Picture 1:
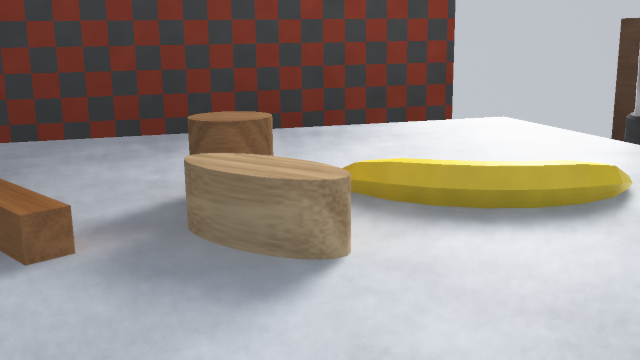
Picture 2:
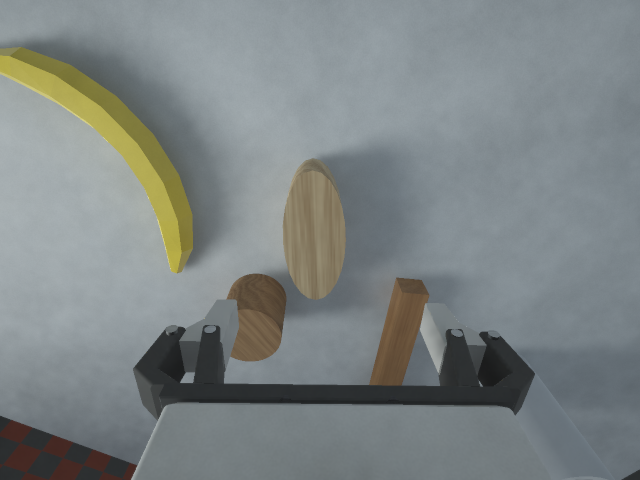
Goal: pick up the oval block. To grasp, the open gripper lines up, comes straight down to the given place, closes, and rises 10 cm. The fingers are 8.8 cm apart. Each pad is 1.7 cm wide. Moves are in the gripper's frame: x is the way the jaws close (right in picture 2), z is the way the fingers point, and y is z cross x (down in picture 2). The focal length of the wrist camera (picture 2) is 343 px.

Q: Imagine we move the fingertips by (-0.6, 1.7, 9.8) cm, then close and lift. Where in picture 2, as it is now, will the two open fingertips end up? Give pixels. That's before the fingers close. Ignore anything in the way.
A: (257, 250) and (374, 252)

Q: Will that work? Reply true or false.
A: true

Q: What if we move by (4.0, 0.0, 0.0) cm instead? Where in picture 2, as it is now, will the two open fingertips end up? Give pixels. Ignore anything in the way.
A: (321, 316) and (503, 319)

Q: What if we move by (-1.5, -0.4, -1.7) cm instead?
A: (193, 332) and (400, 335)

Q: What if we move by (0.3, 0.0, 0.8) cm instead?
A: (247, 304) and (424, 307)

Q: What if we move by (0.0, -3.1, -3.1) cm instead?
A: (213, 297) and (460, 301)

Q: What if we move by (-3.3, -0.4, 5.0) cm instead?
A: (198, 255) and (345, 258)

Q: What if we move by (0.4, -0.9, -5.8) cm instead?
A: (211, 407) and (490, 410)

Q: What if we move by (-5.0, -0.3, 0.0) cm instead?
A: (130, 307) and (319, 310)

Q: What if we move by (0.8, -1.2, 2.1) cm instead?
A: (260, 269) and (429, 273)
